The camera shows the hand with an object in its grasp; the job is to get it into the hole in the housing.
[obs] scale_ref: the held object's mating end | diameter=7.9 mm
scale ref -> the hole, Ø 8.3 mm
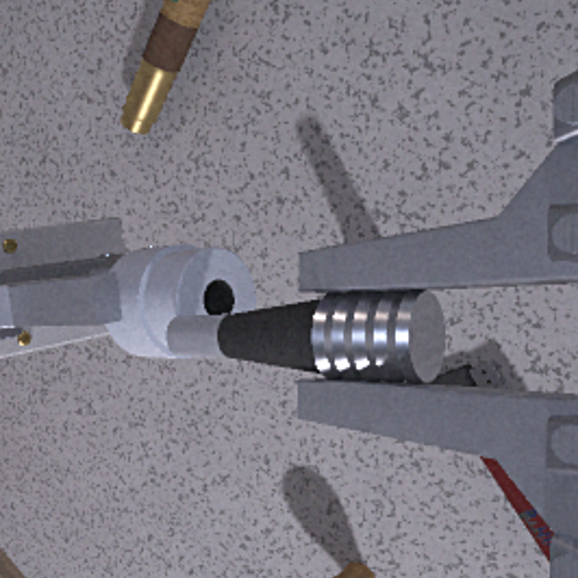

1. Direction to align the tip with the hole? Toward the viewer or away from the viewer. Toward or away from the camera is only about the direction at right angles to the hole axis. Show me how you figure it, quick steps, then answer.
Tip at (178, 336), hole at (219, 299)
Gap along the axis ≈ 1.0 mm
Pushed straight in, it lands at (175, 335)
Its miss has a component of 44.1 px toward the viewer
Scale that way ≈ 3.89 px/mm
Offset = 44.1 / 3.89 = 11.3 mm
Answer: away
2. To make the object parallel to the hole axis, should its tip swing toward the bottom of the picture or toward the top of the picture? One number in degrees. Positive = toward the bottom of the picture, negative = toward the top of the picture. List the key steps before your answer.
Tip at (178, 336)
30 mm back along its center line: (323, 336)
If it were straight, that would be at (299, 337)
The difference has a component of 0.4 px toward the top of the picture
At about 6.14 px/mm, that's 0.4 / 6.14 = 0.1 mm
Its tail end leans asin(0.1 / 30) = 0° that way
Answer: 0
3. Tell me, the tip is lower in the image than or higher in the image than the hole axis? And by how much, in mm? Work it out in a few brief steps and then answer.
Tip at (178, 336), hole at (219, 299)
Gap along the axis ≈ 1.0 mm
Pushed straight in, it lands at (175, 335)
Its miss has a component of 35.4 px toward the bottom of the picture
Scale that way ≈ 5.08 px/mm
Offset = 35.4 / 5.08 = 7.0 mm
Answer: 7.0 mm lower
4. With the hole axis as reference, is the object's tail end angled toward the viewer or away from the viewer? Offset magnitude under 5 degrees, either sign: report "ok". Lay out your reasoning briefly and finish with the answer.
If it were straight, the object would be seen about 40° from end-on
It's seen about 52° from end-on
Its tail end leans 52 - 40 = 12° away from the viewer, so its tip points toward the viewer
Answer: away
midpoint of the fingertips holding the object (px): (319, 335)
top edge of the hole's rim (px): (218, 279)
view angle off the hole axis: 42 degrees
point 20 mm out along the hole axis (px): (295, 296)
